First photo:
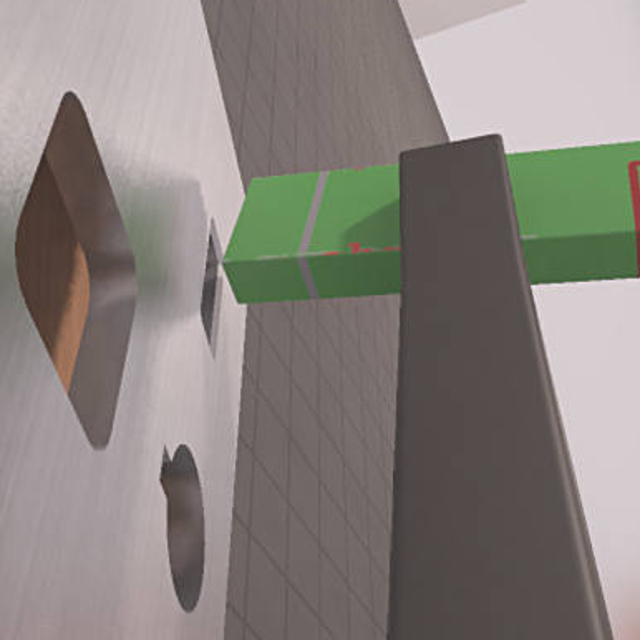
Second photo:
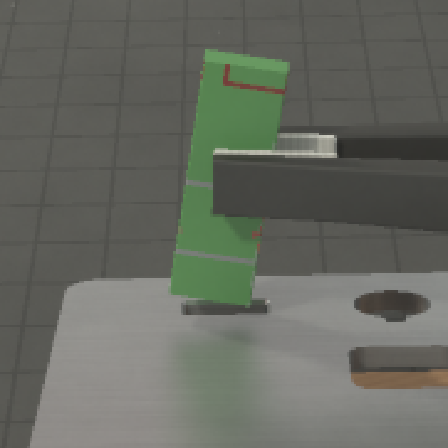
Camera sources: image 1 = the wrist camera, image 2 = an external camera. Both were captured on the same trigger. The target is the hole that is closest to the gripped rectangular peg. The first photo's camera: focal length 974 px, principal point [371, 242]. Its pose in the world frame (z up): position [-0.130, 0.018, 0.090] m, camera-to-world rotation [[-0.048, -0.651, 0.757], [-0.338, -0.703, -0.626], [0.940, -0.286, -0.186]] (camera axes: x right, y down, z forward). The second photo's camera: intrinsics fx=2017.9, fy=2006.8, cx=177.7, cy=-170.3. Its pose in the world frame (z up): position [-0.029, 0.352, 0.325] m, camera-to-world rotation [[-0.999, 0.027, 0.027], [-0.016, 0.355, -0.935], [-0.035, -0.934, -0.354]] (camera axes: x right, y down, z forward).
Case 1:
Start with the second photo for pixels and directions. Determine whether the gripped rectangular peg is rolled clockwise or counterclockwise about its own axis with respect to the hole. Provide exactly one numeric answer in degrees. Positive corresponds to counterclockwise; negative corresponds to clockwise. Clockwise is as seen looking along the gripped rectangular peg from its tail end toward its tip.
-1.4
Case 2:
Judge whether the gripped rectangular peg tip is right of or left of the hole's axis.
left
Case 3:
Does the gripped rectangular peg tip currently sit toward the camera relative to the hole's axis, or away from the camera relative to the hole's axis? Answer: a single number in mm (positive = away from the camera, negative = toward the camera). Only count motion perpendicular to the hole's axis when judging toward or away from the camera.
-5.3
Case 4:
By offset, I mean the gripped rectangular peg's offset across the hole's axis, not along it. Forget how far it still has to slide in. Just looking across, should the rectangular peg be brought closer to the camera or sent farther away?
farther away
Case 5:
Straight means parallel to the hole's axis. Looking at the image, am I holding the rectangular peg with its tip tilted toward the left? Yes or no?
Yes
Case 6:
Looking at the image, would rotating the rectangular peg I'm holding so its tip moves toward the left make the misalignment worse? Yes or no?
Yes
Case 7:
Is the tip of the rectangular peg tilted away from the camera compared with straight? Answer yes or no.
yes
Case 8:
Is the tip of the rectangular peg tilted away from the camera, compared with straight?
Yes
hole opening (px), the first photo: [213, 286]
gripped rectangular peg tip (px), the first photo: [245, 239]
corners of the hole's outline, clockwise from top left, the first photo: [212, 219], [223, 262], [214, 357], [201, 314]
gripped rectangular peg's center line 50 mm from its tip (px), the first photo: [594, 210]
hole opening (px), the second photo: [225, 307]
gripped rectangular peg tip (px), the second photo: [210, 292]
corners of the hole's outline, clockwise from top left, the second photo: [184, 301], [266, 300], [267, 312], [183, 314]
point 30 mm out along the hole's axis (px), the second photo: [222, 188]
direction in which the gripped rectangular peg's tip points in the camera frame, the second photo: [-0.14, 0.96, 0.23]
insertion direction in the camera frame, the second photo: [0.03, 0.99, 0.11]
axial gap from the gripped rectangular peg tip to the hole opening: 5.6 mm
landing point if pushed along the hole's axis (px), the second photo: [210, 315]
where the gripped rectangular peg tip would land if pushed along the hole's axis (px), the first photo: [207, 243]
